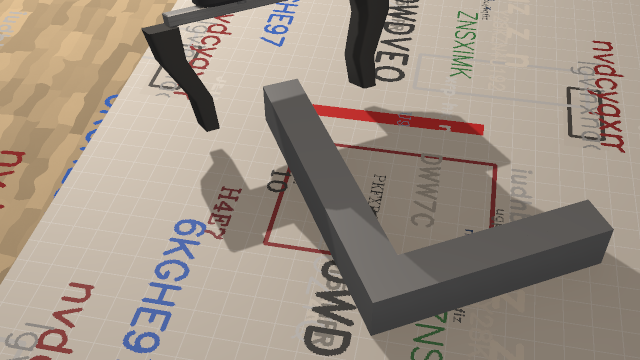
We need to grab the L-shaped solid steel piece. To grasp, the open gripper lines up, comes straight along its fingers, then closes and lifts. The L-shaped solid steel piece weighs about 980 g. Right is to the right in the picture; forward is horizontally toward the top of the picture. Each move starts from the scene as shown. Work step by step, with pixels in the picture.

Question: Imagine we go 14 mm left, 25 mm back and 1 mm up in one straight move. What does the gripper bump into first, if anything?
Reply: Path of the gripper's tip: (287, 104) to (260, 131)
Height above the table: 17 mm to 19 mm
Nothing is in the way.
Answer: Nothing

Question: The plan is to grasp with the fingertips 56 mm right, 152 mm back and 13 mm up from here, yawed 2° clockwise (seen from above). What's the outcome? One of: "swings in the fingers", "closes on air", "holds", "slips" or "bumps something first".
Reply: Open fingertips: (317, 346) and (505, 284)
Their height above the table: 30 mm
Way in: clear.
Between the pads: nothing. They close 4 mm to the side of it.
Answer: closes on air

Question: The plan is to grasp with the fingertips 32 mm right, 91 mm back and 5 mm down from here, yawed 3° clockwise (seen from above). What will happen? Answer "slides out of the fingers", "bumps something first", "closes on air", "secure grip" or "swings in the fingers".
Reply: Open fingertips: (265, 254) and (430, 208)
Their height above the table: 13 mm
Way in: clear.
The fingers overlap it by 18 mm from their tips.
Width at the pads: 20 mm
Once gripped, the pads press on it head-on.
Weight: about 980 g
Center of mass: (392, 216)
The pads can hold that.
Answer: secure grip

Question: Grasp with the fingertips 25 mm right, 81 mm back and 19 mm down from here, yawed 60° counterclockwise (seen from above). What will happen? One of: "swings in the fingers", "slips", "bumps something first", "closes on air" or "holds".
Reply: Open fingertips: (322, 303) and (342, 177)
Their height above the table: -2 mm
Way in: a finger hits the L-shaped solid steel piece at (296, 137).
Answer: bumps something first

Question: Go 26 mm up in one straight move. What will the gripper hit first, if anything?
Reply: Path of the gripper's tip: (287, 104) to (285, 65)
Height above the table: 17 mm to 43 mm
Nothing is in the way.
Answer: Nothing

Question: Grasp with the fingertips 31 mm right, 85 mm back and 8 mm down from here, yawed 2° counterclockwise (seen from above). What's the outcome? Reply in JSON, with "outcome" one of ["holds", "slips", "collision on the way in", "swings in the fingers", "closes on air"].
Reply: Open fingertips: (267, 255) and (422, 199)
Their height above the table: 9 mm
Way in: clear.
The fingers overlap it by 22 mm from their tips.
Width at the pads: 22 mm
Once gripped, the pads press on it head-on.
Weight: about 980 g
Center of mass: (392, 216)
The pads can hold that.
Answer: {"outcome": "holds"}

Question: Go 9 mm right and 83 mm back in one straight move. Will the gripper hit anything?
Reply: Path of the gripper's tip: (287, 104) to (302, 212)
Height above the table: 17 mm to 17 mm
Nothing is in the way.
Answer: No
